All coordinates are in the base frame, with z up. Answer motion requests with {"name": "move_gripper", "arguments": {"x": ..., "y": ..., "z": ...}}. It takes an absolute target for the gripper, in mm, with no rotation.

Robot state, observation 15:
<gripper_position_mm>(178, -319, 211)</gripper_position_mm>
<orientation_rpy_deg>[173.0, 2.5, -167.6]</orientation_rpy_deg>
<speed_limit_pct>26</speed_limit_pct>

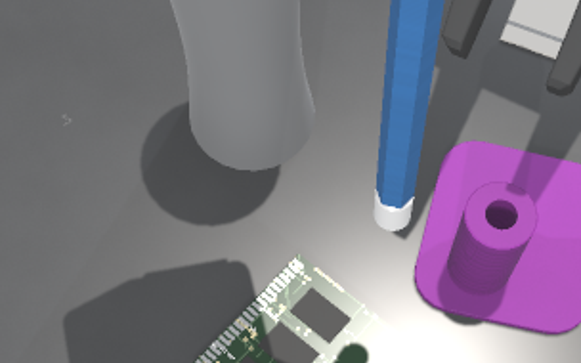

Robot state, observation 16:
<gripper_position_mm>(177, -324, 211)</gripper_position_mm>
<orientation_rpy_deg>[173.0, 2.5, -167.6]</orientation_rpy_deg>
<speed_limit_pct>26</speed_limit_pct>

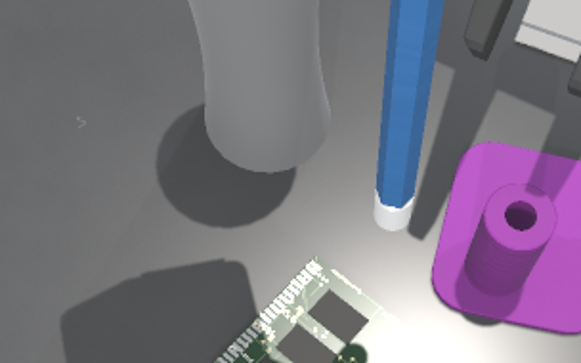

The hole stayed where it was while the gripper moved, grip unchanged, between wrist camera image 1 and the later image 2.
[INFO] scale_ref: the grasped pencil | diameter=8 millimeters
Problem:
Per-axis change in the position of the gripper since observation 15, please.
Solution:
(-1, -5, 0)
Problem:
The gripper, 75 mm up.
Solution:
{"name": "move_gripper", "arguments": {"x": 177, "y": -324, "z": 286}}
